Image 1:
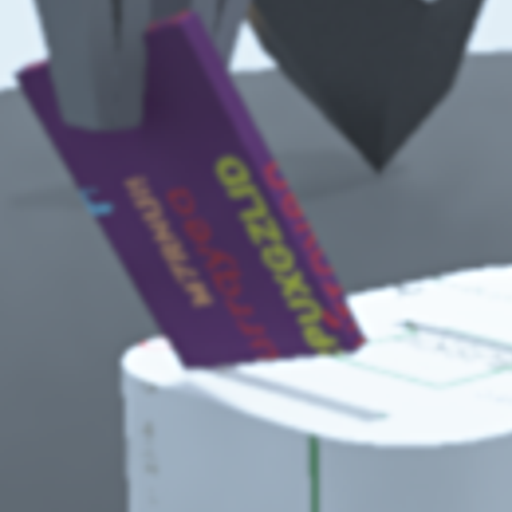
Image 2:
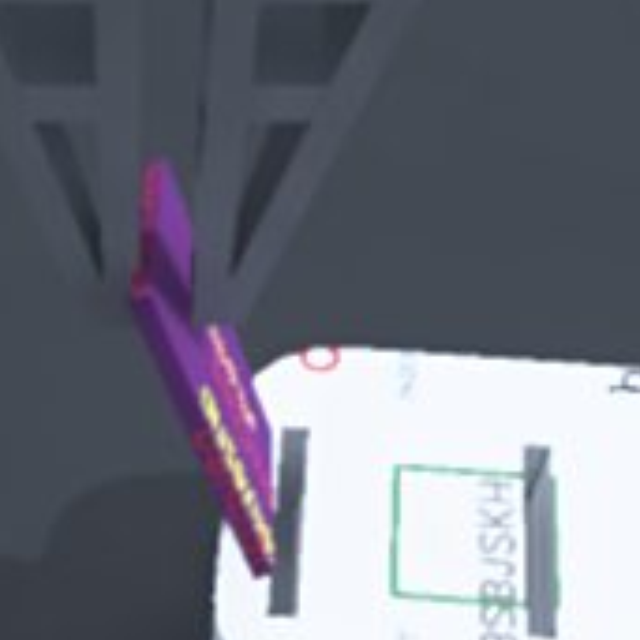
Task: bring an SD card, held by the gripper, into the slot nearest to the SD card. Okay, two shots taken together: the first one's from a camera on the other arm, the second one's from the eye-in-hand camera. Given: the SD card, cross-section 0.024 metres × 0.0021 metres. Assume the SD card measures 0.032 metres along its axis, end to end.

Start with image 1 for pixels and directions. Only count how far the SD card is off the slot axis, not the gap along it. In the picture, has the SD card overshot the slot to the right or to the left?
It has overshot to the left.
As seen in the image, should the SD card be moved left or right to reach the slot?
Right
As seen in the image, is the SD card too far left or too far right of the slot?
Too far left
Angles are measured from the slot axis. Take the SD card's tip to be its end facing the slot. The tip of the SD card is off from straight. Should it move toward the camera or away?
toward
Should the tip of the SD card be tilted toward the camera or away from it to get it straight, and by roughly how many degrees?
Toward the camera, 6°
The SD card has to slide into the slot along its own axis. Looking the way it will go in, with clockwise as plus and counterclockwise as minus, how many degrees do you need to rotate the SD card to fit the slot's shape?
+6°
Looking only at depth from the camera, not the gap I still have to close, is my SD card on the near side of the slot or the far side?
It's on the near side.
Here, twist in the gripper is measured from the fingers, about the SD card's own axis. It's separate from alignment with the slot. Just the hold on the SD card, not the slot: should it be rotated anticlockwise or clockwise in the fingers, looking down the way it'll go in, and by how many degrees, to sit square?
Anticlockwise, 4°
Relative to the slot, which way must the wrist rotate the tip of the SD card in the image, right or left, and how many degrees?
Left, 26 degrees
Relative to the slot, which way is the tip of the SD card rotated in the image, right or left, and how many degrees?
Right, 26 degrees
